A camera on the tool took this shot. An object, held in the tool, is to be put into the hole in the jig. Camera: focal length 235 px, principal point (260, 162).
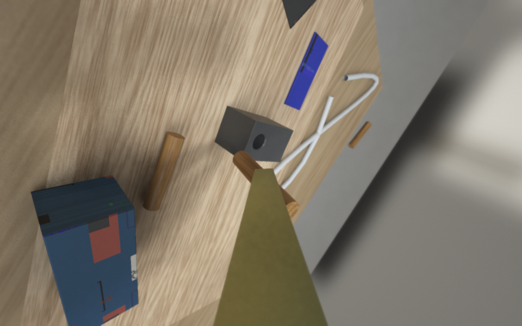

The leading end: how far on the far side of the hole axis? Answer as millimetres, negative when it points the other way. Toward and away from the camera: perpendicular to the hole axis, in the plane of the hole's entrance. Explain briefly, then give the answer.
Leading end at (240, 158), hole at (259, 142)
Gap along the axis ≈ 7.8 mm
Pushed straight in, it lands at (233, 153)
Its miss has a component of 16.4 px nearer to the camera
Scale that way ≈ 0.89 px/mm
Offset = 16.4 / 0.89 = 18.4 mm
=> -18.4
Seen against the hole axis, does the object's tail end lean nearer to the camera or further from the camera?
Nearer
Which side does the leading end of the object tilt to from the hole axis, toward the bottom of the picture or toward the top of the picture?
Up
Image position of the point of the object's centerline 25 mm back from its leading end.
(259, 178)
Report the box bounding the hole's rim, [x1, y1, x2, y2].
[253, 134, 265, 149]
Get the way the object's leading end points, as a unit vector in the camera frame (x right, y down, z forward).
[-0.50, -0.48, 0.72]
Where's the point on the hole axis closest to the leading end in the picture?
(267, 146)
